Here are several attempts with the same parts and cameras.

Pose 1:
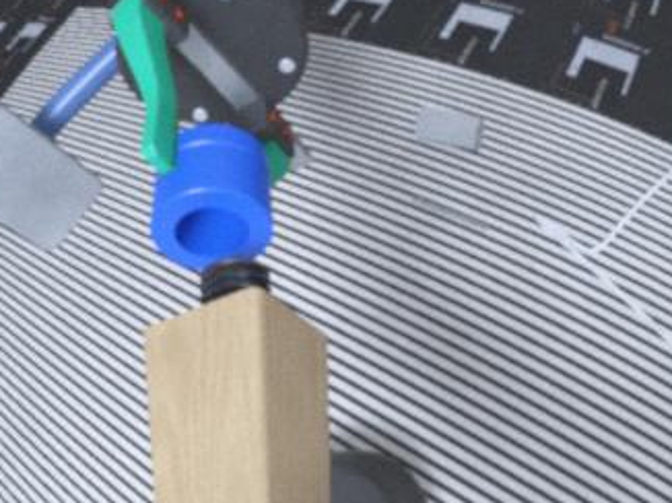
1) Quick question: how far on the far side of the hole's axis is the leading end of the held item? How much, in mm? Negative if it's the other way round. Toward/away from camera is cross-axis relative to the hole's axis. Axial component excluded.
0.0
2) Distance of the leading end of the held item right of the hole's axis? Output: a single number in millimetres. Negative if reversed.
5.2
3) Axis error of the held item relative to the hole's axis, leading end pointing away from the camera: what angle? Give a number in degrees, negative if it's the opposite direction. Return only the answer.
-7
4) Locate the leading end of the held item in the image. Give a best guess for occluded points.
[234, 274]
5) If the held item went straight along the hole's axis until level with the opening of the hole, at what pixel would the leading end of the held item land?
[234, 233]

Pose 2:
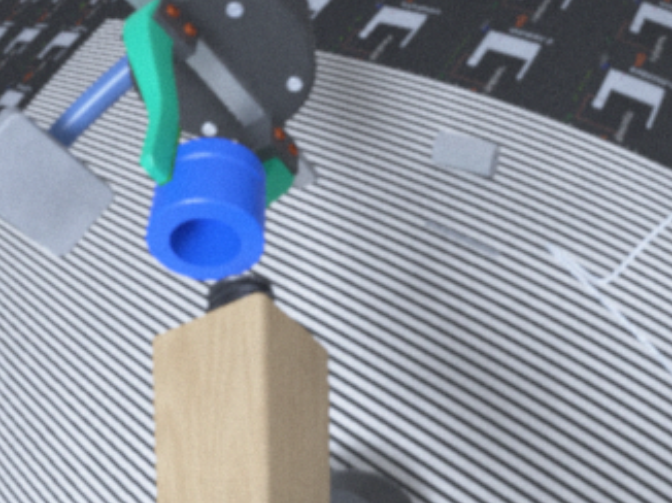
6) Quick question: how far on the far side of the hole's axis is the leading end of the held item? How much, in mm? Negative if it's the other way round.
3.0
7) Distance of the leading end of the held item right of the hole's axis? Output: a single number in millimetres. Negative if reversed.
9.4
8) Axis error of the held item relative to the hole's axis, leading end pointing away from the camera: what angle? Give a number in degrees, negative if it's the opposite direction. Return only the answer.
-2
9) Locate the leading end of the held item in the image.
[241, 292]
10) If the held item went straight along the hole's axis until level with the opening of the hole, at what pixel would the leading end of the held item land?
[243, 254]

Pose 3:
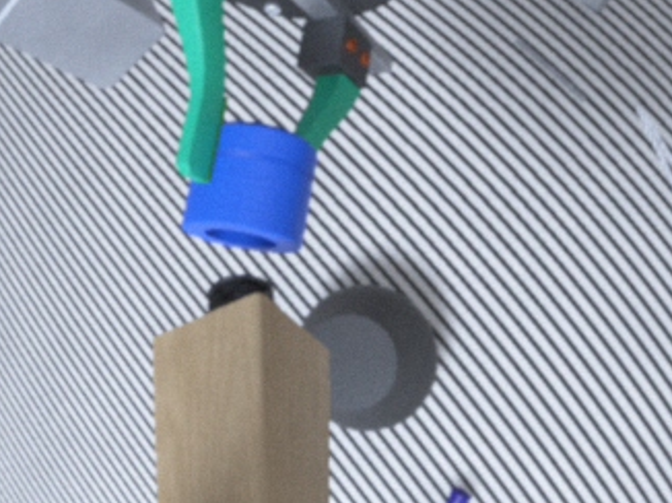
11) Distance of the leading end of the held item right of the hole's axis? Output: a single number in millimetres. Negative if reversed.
2.3
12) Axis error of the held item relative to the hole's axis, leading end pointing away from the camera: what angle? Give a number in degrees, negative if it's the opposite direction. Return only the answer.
31
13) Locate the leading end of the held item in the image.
[241, 292]
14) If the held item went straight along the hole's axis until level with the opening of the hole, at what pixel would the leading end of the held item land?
[250, 240]

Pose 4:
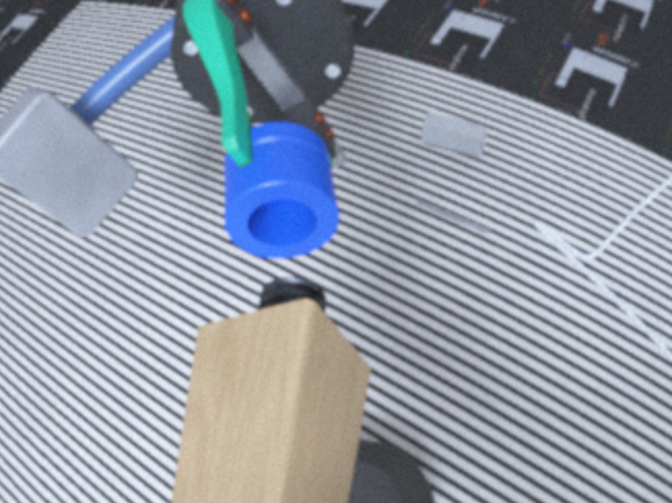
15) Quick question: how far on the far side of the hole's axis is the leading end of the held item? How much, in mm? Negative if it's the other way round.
1.8
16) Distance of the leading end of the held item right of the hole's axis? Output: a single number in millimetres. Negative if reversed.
1.4
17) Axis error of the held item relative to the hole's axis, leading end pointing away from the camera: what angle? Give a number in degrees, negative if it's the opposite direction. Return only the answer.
2
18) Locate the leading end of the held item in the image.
[294, 296]
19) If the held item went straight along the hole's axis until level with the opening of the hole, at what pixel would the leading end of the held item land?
[288, 227]

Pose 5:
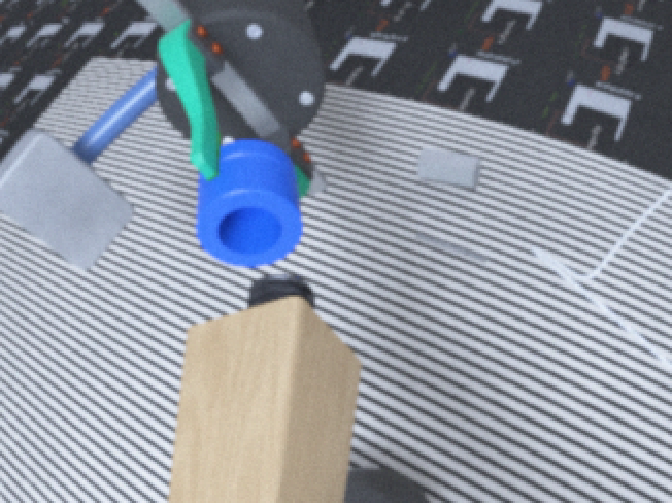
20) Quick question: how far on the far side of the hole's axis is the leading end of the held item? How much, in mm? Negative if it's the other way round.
-5.8
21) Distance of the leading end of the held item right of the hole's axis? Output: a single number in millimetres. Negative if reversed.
7.1
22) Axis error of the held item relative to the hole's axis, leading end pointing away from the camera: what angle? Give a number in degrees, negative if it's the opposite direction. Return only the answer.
-5
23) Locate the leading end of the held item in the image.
[282, 293]
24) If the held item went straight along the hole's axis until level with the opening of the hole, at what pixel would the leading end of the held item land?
[275, 213]

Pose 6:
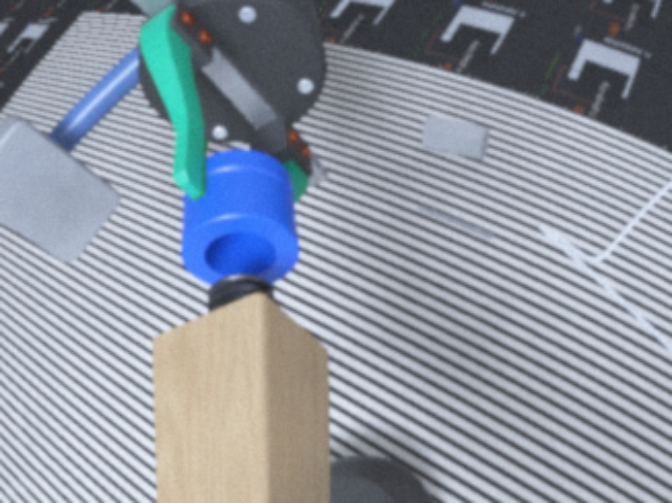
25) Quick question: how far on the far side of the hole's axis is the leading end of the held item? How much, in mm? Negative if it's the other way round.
0.0
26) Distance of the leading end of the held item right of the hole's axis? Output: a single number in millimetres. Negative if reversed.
0.0
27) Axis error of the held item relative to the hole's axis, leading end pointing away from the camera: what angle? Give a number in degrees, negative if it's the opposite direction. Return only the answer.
0
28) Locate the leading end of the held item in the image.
[241, 292]
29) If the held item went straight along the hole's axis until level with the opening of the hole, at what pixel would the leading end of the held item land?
[240, 256]

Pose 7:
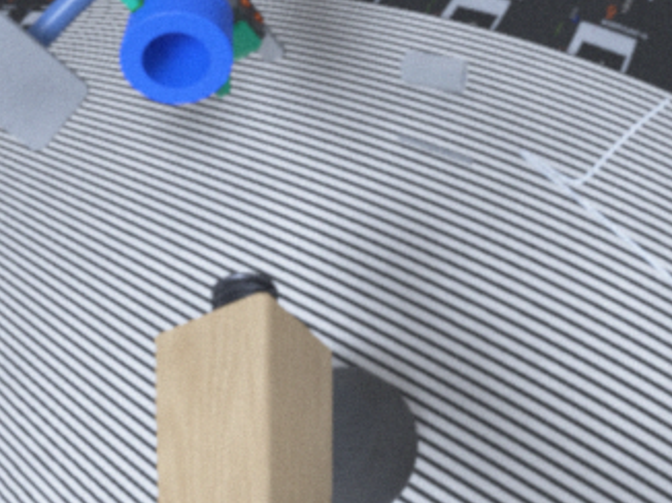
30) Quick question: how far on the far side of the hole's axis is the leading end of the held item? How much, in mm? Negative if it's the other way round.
28.2
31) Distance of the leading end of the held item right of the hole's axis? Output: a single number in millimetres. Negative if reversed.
18.5
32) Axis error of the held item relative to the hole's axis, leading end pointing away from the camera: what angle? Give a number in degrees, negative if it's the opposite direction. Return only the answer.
0
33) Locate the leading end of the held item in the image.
[244, 291]
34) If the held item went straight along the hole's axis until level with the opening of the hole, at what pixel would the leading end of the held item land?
[241, 145]

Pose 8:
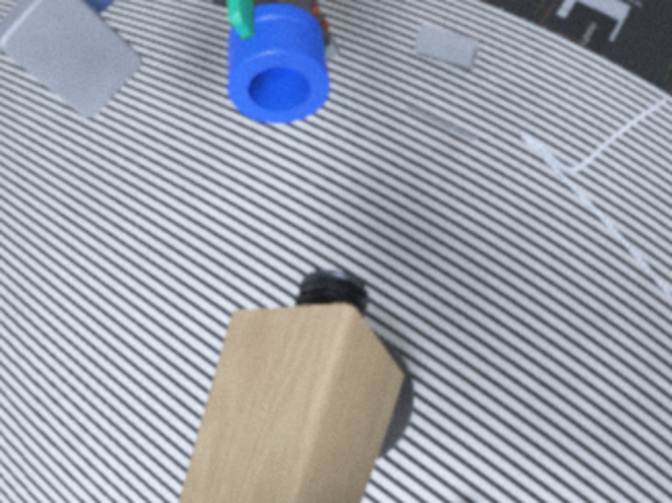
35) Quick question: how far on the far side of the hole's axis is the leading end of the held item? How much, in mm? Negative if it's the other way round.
0.0
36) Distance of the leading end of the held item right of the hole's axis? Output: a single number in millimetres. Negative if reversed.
10.5
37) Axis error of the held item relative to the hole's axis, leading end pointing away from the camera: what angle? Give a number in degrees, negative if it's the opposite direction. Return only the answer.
4
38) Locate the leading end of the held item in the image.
[336, 288]
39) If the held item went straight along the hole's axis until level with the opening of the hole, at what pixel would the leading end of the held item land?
[316, 87]
